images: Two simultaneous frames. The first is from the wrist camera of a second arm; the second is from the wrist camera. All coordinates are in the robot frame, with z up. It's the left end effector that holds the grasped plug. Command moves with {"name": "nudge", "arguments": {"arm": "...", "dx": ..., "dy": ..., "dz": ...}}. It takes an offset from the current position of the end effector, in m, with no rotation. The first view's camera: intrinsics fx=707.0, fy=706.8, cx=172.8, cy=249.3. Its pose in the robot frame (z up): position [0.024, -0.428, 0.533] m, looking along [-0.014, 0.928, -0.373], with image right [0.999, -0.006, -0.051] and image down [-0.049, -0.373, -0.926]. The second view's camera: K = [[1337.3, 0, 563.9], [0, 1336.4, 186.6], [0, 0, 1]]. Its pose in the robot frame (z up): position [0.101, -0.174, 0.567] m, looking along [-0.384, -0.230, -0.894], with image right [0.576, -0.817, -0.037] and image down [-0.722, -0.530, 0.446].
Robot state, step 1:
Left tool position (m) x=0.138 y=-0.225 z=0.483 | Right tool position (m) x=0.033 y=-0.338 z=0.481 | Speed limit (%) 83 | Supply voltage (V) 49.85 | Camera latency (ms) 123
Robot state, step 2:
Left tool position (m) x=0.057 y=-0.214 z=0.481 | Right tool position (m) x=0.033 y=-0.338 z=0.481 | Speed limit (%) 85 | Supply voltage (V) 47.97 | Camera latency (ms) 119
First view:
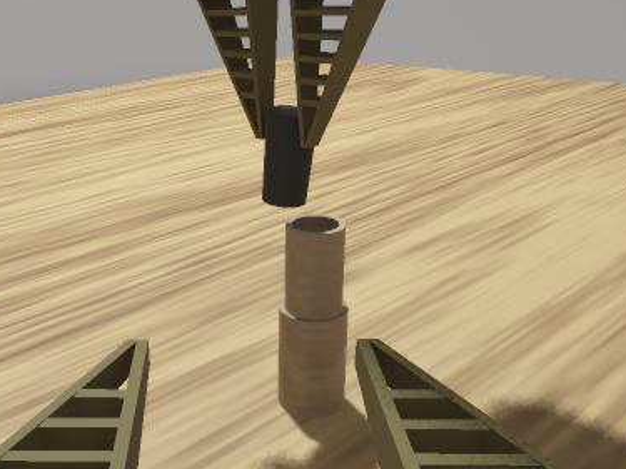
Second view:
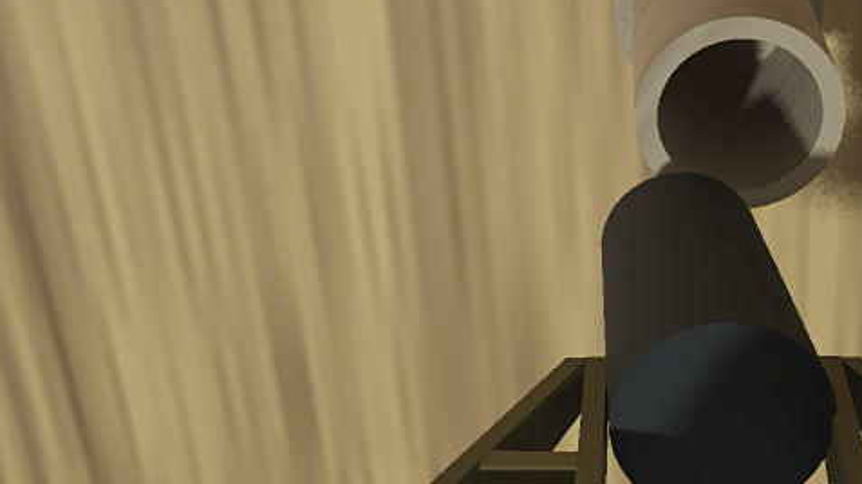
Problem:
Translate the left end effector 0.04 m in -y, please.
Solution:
{"name": "nudge", "arguments": {"arm": "left", "dx": 0.000, "dy": -0.040, "dz": 0.000}}
